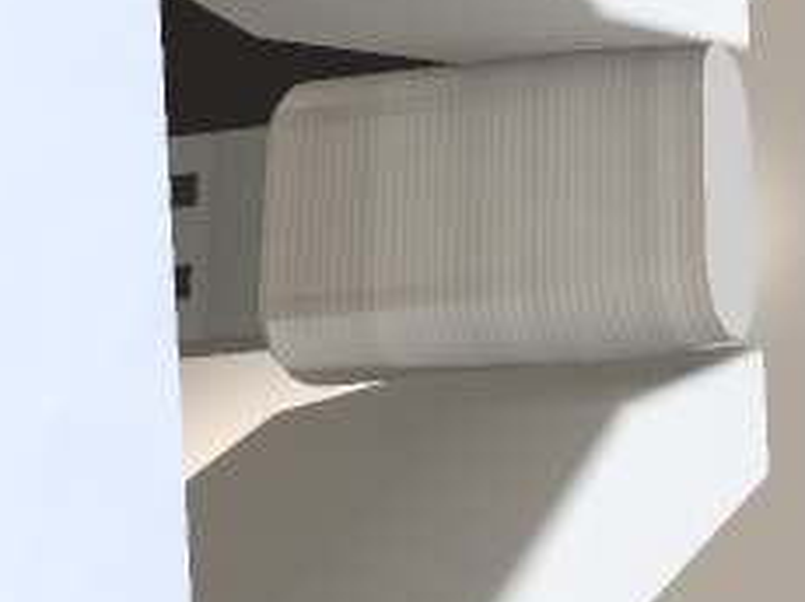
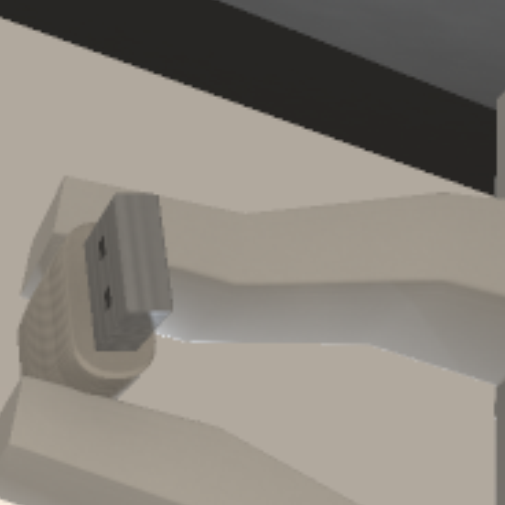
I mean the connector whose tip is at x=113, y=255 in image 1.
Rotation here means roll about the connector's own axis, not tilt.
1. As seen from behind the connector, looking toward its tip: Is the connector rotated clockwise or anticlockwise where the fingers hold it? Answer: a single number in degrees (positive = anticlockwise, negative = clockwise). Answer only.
-17

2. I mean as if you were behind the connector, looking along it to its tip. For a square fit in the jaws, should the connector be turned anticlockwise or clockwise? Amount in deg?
anticlockwise, 17 degrees

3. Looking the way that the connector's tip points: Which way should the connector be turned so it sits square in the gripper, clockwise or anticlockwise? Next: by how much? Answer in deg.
anticlockwise, 17 degrees

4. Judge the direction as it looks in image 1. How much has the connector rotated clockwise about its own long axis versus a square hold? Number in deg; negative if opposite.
+17
